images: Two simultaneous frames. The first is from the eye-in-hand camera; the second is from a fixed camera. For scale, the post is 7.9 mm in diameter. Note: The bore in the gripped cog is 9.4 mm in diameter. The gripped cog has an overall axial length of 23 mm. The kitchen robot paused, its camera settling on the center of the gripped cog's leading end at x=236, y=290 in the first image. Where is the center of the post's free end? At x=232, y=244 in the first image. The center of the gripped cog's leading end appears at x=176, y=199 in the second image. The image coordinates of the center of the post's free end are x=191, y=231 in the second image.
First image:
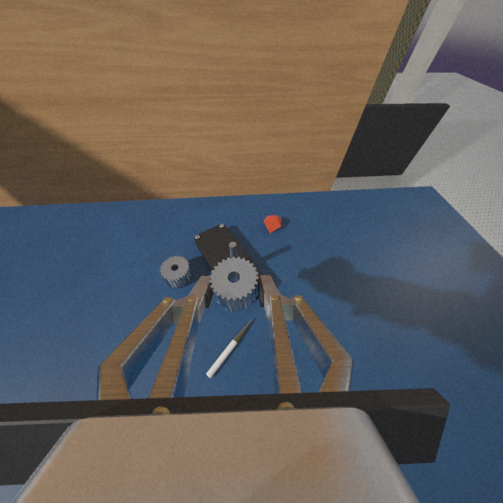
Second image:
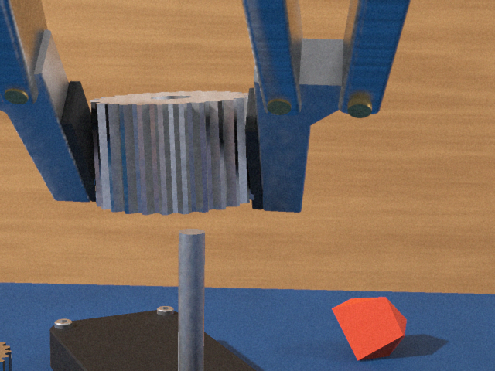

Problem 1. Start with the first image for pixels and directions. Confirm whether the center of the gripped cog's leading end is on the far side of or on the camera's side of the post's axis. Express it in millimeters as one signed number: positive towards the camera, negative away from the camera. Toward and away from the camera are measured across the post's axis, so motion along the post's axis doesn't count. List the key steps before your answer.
The first image: leading end at x=236, y=290, post at x=232, y=244
The second image: leading end at x=176, y=199, post at x=191, y=231
Let g be the gap along the axis, d the offset away from the first image's camera, and s the offset to the right in the first image
s ≈ -0.1 mm
In the first image it looks -38.2 mm out along the axis: 0.6 g + 0.8 d = -38.2
In the second image it looks 7.4 mm out along the axis: 0.97 g + 0.23 d - 0.01 s = 7.4
Solving: g = 23.0 mm, d = -65.0 mm
Answer: 65.0
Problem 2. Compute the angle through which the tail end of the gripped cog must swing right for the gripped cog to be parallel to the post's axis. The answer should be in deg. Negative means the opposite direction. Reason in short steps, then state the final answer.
Leading end at x=236, y=290
20 mm back along its center line: x=234, y=279
If it were straight, that would be at x=235, y=279
The difference has a component of 1.3 px left
At about 1.33 px/mm, that's 1.3 / 1.33 = 1.0 mm
Its tail end leans asin(1.0 / 20) = 3° that way, so its leading end points right
Answer: 3
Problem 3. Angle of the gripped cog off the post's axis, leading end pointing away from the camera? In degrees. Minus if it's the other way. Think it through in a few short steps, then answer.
Leading end at x=236, y=290
20 mm back along its center line: x=234, y=279
If it were straight, that would be at x=235, y=279
The difference has a component of 0.2 px away from the camera
At about 1.2 px/mm, that's 0.2 / 1.2 = 0.2 mm
Its tail end leans asin(0.2 / 20) = 1° that way, so its leading end points towards the camera
Answer: -1
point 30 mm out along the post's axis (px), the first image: x=231, y=226
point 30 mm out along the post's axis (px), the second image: x=192, y=132
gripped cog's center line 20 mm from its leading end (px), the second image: x=172, y=111
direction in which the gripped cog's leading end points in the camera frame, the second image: [0.03, 0.98, 0.17]
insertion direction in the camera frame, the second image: [-0.02, 0.98, 0.18]
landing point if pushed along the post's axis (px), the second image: x=175, y=294
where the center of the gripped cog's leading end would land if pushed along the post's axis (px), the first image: x=237, y=300
